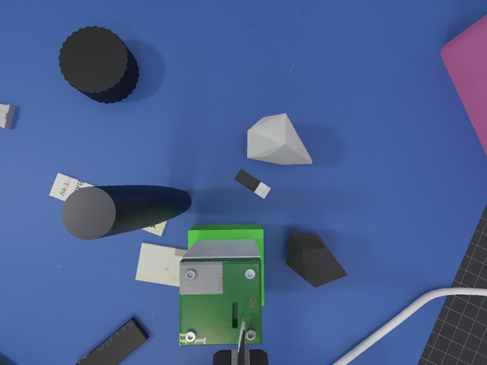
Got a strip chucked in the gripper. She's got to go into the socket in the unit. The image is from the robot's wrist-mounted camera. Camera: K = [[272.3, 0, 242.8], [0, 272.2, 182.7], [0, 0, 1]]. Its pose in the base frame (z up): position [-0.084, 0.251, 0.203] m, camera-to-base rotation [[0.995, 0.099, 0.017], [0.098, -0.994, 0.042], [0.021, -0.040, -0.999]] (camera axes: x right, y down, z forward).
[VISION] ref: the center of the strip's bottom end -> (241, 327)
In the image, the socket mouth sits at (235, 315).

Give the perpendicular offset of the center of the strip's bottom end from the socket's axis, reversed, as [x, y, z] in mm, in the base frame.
[-3.5, 3.4, 0.0]
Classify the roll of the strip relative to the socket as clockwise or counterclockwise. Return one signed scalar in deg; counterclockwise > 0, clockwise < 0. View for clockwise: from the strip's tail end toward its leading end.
-11
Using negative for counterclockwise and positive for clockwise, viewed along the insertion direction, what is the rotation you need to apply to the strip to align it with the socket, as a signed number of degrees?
-11°
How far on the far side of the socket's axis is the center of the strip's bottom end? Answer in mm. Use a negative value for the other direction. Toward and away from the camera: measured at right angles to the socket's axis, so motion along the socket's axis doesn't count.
3.8
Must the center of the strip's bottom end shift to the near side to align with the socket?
yes
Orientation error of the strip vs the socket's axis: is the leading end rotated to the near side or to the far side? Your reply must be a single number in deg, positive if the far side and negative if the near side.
-6
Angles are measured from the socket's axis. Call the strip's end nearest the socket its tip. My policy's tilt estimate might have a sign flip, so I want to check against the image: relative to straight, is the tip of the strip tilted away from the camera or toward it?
The tip is tilted toward the camera.
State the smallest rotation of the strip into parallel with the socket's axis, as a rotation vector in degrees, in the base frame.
[-7, 1, 0]
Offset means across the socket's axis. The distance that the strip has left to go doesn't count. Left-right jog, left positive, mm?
3.1 mm
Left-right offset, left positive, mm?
-3.1 mm
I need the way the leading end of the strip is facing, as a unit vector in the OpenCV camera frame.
[0.01, -0.07, 1.00]
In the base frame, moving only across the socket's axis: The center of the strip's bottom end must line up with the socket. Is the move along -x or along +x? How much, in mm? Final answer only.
-x, 3.5 mm
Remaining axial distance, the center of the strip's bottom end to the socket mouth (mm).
3.8 mm
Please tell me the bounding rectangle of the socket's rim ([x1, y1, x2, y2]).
[232, 302, 237, 328]
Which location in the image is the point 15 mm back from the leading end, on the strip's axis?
(241, 349)
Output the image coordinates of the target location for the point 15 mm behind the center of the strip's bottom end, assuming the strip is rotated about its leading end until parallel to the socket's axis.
(242, 345)
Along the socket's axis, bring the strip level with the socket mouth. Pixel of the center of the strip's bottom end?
(241, 323)
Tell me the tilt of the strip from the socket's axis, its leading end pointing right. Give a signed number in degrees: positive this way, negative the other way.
2
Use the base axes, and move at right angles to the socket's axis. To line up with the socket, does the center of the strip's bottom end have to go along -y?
no
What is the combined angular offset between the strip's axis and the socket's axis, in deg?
7°
